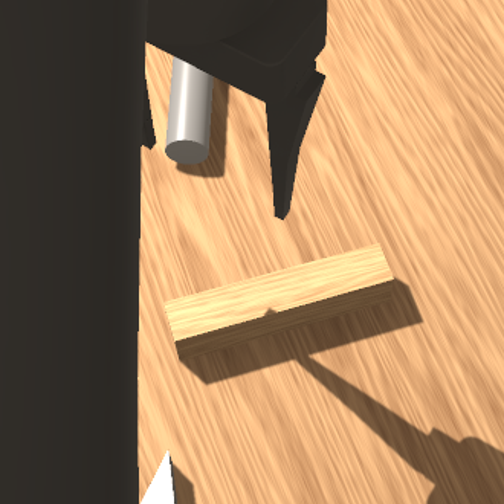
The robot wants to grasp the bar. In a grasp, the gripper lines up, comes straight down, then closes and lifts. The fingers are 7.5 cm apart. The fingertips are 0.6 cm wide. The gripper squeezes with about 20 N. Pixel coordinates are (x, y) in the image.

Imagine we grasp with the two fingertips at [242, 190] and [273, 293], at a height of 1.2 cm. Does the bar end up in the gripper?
No
